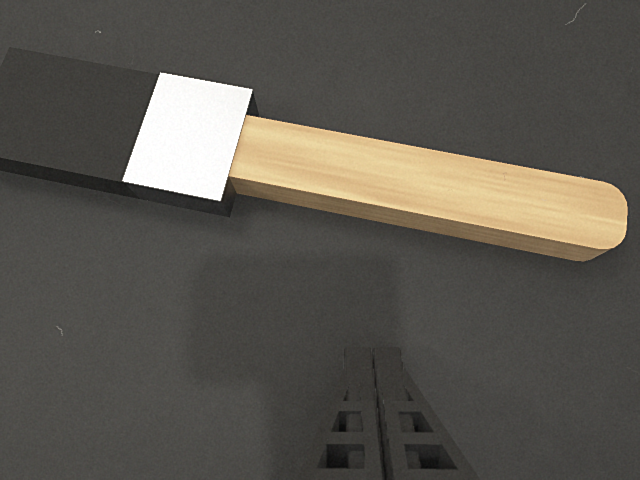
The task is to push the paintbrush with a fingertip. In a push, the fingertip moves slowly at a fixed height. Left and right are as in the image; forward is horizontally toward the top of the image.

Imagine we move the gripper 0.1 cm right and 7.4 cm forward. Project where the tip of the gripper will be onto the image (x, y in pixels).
[369, 90]

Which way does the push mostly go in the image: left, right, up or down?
up

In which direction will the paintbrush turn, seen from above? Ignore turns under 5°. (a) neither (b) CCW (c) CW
b

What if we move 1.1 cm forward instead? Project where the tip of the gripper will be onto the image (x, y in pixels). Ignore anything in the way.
[370, 312]
